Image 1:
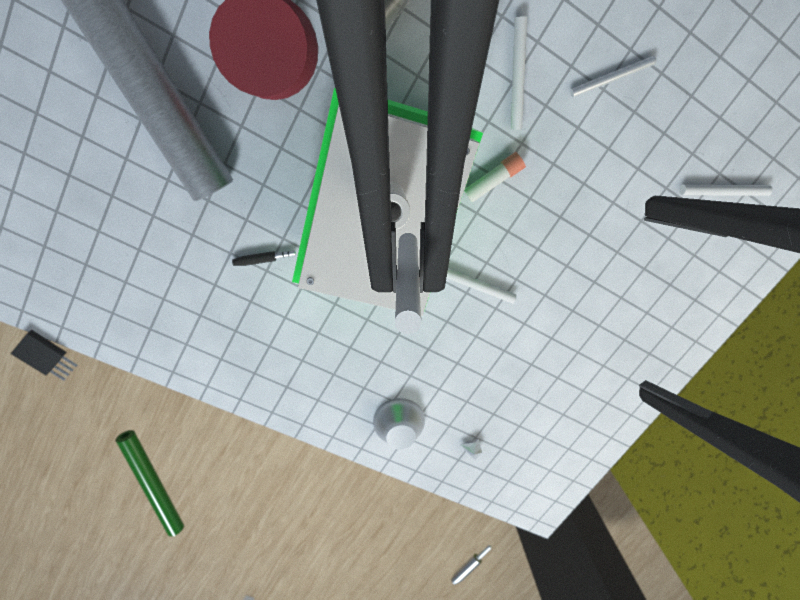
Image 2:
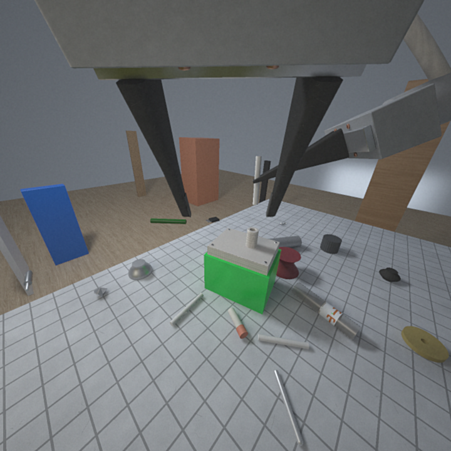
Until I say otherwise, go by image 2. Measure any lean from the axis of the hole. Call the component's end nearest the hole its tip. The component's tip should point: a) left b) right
a
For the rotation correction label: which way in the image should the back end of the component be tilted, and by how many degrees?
Right, 2°
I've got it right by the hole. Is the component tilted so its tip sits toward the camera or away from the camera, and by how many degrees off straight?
Tip toward the camera, 5°
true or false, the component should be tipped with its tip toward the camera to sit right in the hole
false
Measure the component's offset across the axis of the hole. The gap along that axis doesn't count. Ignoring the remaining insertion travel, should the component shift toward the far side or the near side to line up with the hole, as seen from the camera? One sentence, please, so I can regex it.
It should shift toward the far side.
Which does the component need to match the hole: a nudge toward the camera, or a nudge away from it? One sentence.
It needs a nudge away from the camera.
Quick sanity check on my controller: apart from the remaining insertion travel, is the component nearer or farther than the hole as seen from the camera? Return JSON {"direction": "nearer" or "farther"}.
{"direction": "nearer"}
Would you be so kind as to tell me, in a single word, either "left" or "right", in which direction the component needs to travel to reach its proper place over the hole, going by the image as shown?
right
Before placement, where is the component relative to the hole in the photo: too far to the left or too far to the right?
It's too far to the left.
